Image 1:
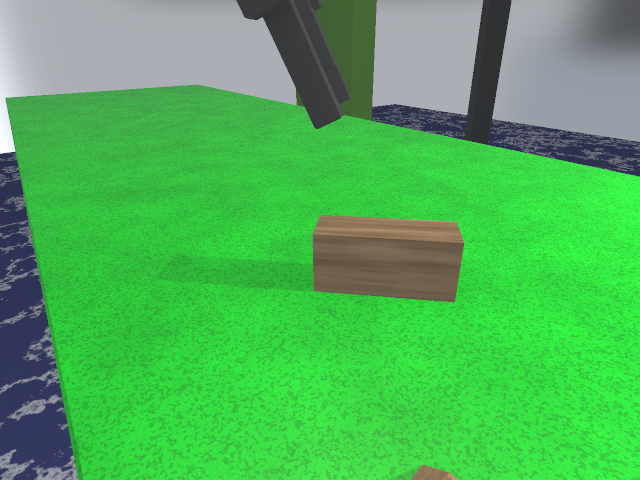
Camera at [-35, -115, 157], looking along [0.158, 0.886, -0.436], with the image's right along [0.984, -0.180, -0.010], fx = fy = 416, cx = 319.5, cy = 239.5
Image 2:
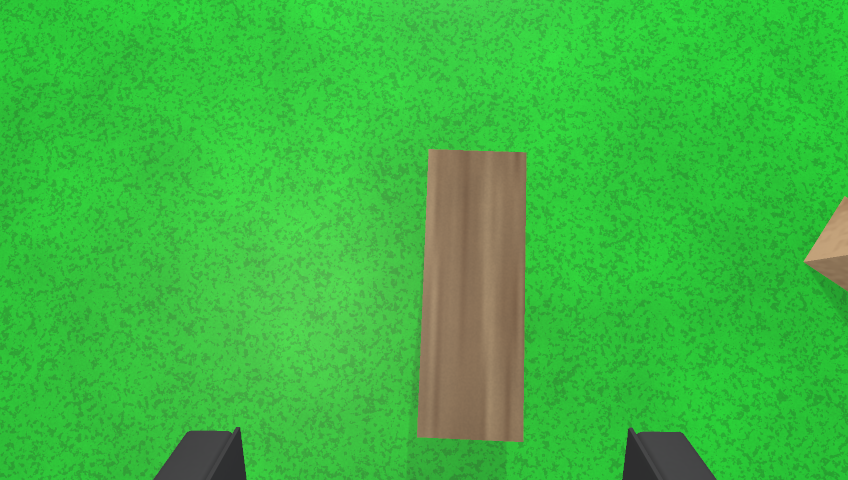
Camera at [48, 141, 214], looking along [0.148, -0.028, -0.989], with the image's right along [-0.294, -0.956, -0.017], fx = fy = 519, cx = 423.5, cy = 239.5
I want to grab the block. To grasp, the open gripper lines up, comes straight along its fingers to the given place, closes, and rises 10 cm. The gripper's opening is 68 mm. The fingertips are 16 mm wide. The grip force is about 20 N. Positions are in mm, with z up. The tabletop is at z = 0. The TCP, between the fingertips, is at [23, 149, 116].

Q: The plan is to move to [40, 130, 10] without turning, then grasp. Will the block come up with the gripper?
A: Yes
